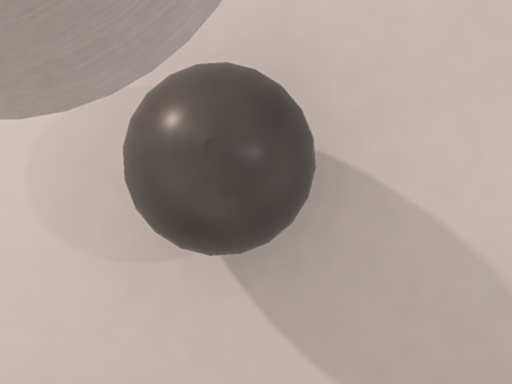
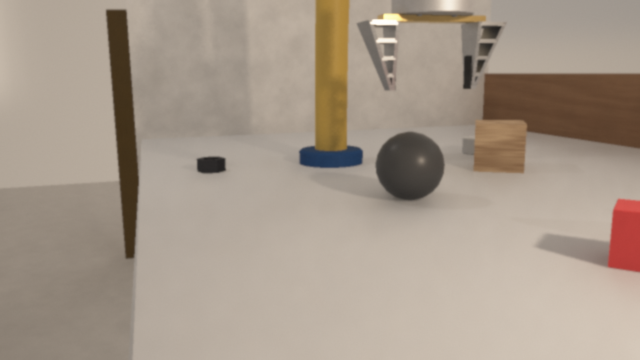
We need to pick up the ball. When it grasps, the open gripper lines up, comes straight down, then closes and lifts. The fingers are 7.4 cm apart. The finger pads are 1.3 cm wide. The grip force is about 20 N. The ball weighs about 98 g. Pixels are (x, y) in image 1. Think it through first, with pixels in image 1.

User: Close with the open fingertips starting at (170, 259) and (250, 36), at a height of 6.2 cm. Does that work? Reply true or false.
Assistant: Way in: clear.
The fingers overlap it by 0.6 cm from their tips.
They meet a corner or a slope.
That's too steep for friction to hold.
Answer: false
